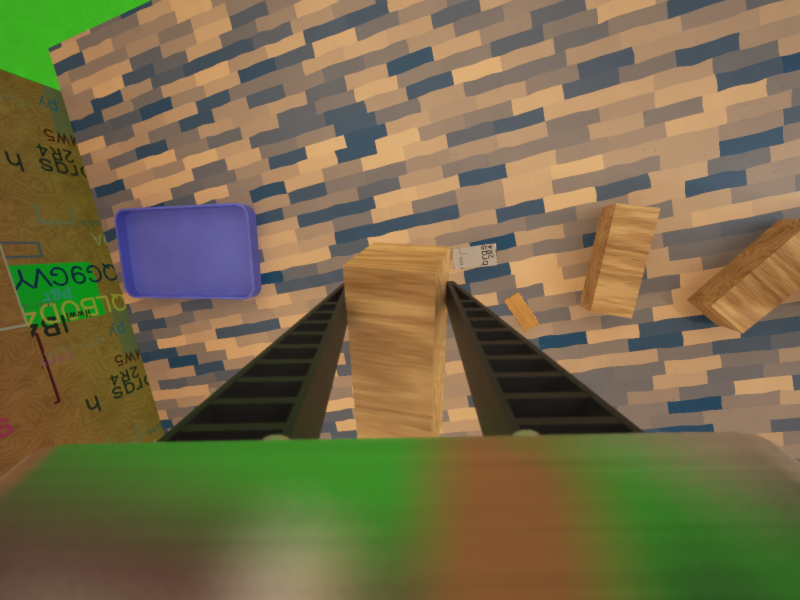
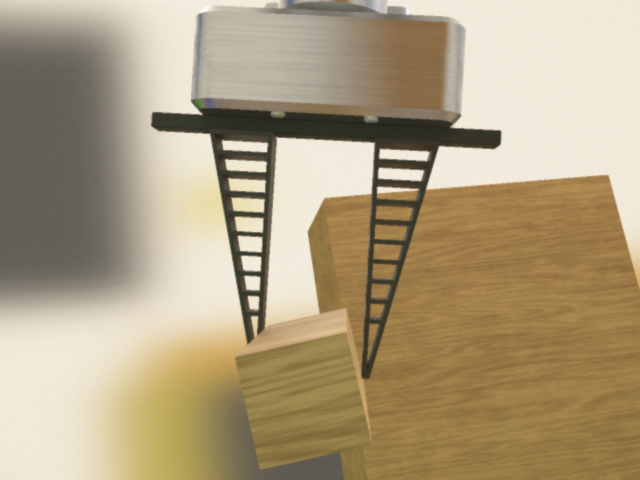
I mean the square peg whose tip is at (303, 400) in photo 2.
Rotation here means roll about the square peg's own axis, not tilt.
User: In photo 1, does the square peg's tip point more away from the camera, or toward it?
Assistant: away
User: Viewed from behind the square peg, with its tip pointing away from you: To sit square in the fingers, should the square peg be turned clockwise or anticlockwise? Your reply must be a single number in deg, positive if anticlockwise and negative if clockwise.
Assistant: 16
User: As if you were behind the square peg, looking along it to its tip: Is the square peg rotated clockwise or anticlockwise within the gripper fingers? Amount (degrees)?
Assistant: clockwise, 16°
